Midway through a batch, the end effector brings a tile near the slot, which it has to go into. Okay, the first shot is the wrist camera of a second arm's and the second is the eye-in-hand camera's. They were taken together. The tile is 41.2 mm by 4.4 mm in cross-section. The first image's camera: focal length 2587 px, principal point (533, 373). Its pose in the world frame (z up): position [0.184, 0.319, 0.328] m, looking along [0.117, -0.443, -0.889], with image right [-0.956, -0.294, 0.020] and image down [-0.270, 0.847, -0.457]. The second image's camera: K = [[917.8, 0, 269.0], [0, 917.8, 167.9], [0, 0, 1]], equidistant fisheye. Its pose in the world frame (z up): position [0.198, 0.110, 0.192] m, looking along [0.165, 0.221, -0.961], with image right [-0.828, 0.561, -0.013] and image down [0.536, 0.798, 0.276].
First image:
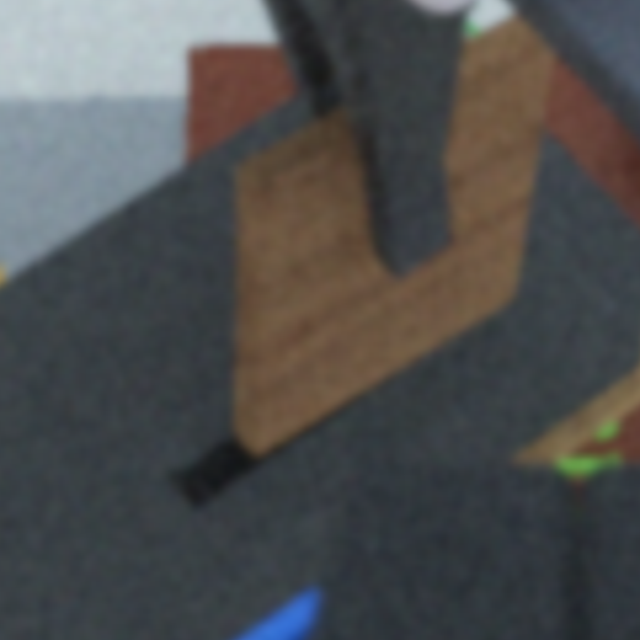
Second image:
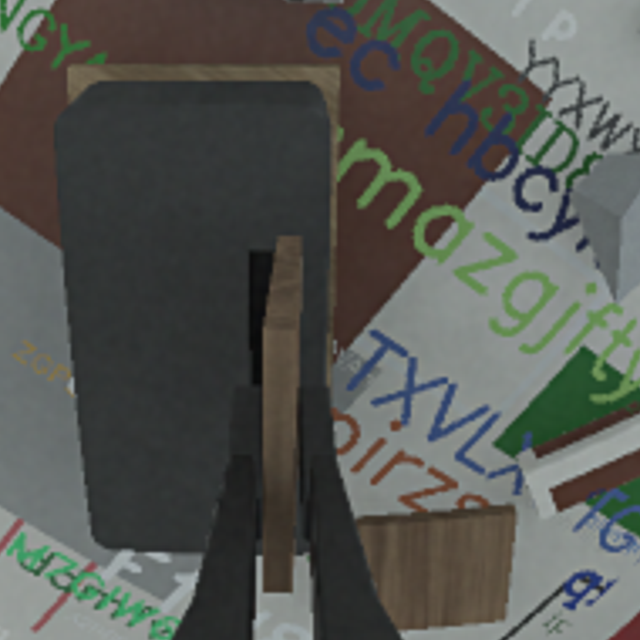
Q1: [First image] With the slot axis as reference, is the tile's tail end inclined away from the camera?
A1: yes

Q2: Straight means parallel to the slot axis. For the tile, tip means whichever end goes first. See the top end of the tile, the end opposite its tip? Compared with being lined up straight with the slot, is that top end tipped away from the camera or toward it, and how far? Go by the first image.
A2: Away from the camera, 6 degrees.

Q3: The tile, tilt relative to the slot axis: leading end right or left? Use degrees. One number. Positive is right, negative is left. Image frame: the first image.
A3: -5

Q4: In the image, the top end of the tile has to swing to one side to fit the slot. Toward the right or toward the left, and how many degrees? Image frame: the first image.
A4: Toward the left, 5°

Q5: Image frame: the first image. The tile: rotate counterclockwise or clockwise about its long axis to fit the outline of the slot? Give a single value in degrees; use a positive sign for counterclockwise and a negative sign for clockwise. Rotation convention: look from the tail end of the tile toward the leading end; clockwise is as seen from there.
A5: 0
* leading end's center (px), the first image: (377, 364)
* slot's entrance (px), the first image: (315, 400)
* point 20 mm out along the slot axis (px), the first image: (307, 328)
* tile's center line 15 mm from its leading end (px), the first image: (383, 297)
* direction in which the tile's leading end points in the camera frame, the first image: [-0.10, 0.55, 0.83]
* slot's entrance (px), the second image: (264, 348)
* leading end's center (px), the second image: (288, 340)
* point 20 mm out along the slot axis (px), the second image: (262, 398)
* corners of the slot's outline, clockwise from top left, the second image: (249, 252), (278, 252), (277, 436), (250, 436)
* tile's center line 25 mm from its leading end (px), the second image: (285, 390)
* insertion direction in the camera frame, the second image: [0.01, -0.28, 0.96]
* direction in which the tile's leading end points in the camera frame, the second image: [0.04, -0.15, 0.99]
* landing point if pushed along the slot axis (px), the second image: (288, 319)
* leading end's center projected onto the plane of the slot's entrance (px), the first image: (380, 398)

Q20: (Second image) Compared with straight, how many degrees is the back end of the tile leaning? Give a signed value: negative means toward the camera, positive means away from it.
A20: -7°

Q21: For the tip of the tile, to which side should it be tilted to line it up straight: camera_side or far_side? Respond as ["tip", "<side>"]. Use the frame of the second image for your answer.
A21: ["tip", "camera_side"]
